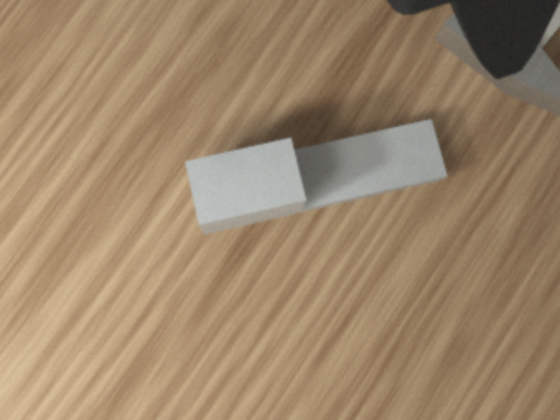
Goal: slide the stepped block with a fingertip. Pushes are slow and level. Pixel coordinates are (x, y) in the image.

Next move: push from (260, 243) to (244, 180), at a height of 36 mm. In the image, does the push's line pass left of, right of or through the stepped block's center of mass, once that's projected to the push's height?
Left of it

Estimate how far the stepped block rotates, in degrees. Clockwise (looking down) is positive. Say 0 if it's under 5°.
22
